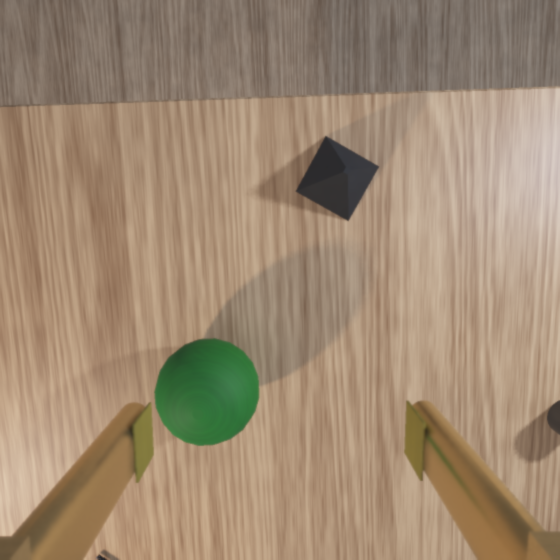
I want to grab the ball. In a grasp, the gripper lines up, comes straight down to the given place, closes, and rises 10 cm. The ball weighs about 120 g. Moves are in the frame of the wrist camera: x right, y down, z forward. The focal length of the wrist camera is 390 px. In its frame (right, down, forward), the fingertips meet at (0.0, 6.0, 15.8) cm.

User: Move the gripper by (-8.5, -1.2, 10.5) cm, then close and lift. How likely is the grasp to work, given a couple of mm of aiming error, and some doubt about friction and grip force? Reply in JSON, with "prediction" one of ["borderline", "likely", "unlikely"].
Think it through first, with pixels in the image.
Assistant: Open fingertips: (77, 350) and (228, 349)
Their height above the table: 4.5 cm
Way in: a finger hits the ball at (227, 372).
Answer: {"prediction": "unlikely"}

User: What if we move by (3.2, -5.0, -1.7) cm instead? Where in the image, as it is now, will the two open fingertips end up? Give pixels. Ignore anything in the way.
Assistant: (226, 308) and (509, 307)

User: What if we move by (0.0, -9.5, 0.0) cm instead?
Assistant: (153, 193) and (404, 192)

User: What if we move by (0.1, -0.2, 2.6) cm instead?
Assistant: (173, 403) and (389, 401)

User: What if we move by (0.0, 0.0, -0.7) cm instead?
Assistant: (147, 435) and (410, 433)

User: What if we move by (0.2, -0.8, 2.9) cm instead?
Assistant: (177, 388) and (390, 386)

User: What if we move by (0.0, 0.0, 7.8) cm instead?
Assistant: (195, 379) and (363, 378)

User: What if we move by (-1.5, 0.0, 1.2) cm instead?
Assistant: (128, 418) and (362, 416)

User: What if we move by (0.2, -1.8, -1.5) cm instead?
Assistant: (144, 393) and (422, 391)
